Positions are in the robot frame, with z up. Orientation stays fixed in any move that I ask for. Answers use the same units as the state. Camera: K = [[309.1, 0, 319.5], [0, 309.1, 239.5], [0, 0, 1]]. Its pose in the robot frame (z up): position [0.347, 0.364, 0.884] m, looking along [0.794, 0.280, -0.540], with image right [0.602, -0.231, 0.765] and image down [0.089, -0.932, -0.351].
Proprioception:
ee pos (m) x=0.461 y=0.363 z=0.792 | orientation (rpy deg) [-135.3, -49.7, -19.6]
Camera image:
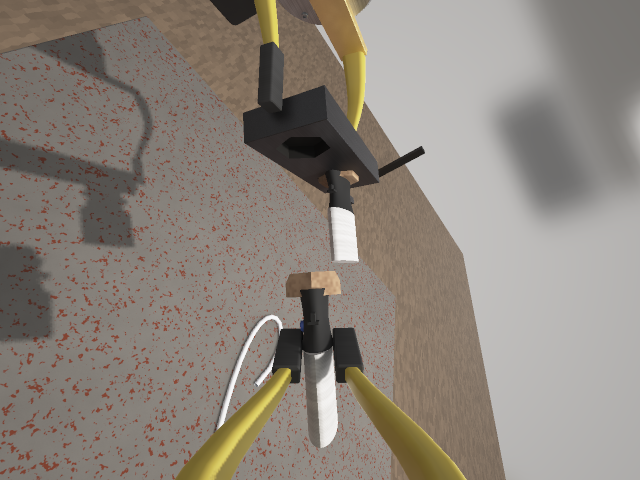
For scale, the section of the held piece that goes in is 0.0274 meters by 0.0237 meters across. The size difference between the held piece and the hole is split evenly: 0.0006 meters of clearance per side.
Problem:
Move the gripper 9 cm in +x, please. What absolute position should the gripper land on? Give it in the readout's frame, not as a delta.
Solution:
x=0.551 y=0.363 z=0.792
